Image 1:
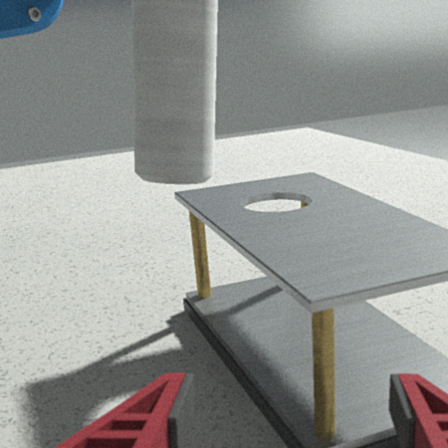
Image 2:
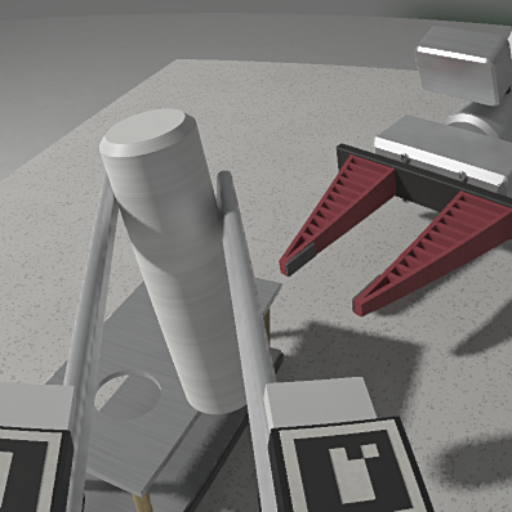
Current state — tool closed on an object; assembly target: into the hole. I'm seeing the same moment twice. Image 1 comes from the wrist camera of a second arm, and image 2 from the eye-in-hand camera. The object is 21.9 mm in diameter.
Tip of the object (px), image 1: (174, 180)
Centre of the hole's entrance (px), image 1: (276, 201)
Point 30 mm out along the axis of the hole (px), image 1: (271, 102)
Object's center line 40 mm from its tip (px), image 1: (175, 27)
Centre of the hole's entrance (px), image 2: (126, 394)
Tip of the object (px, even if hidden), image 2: (223, 389)
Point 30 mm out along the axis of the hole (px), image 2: (111, 326)
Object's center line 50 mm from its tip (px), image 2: (183, 254)
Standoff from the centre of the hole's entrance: 12.3 mm
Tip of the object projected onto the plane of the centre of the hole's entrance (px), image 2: (225, 415)
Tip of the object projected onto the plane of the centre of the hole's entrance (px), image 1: (179, 222)

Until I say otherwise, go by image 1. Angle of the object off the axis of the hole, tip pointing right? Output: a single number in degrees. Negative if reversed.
-6

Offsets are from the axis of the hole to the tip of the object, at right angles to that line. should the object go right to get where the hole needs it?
yes

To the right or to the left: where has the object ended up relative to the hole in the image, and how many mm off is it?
To the left, 29.6 mm

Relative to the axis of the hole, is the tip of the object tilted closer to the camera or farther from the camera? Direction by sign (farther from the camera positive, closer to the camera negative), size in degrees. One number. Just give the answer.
-6

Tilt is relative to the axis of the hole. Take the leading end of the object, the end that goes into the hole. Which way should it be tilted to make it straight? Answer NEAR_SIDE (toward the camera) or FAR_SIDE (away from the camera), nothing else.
FAR_SIDE

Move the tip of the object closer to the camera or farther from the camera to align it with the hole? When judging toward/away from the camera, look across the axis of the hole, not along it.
Farther

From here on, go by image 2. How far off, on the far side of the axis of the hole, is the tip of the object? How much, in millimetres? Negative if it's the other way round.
-15.3

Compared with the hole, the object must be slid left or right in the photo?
Left

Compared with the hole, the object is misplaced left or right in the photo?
Right
